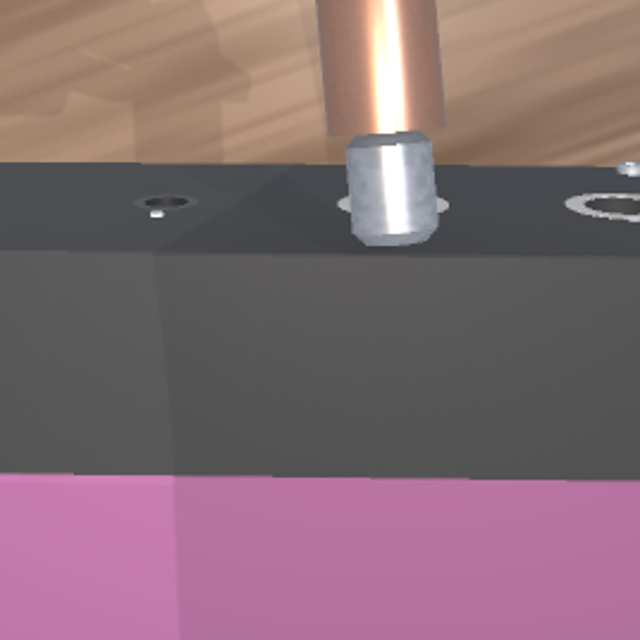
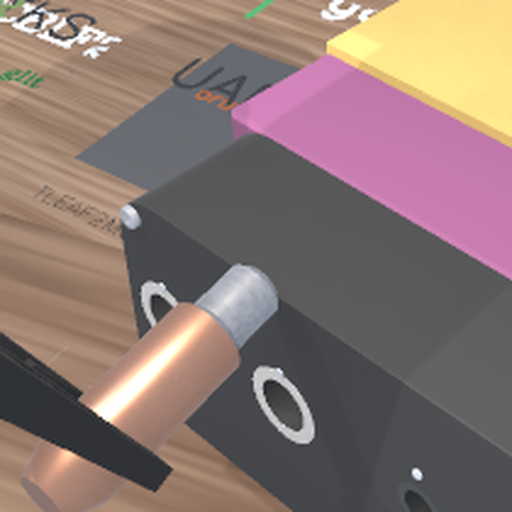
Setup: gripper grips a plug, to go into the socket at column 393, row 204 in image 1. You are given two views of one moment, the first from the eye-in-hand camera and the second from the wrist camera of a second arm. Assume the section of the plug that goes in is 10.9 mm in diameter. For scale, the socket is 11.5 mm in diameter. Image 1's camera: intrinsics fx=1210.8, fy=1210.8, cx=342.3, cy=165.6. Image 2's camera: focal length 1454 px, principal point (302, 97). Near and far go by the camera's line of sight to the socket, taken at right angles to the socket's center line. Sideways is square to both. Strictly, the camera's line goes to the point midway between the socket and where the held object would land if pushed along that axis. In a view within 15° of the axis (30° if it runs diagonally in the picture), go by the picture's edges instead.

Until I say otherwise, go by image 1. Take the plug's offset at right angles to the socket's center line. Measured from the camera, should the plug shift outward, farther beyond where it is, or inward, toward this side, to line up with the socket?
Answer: Outward

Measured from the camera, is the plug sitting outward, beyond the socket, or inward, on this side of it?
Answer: Inward

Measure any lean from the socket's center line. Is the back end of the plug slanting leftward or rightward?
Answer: It slants leftward.

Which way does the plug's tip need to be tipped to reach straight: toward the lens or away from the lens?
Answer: Away from the lens, by 9°.

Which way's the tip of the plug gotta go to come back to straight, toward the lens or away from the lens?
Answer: Away
